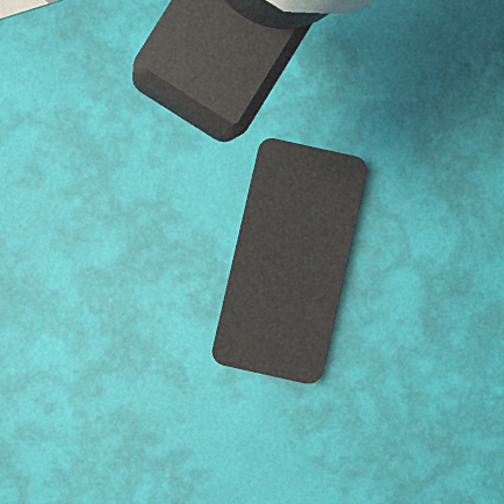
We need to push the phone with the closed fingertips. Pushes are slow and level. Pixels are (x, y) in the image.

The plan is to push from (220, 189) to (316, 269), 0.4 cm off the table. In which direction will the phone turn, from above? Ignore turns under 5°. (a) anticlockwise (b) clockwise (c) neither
b
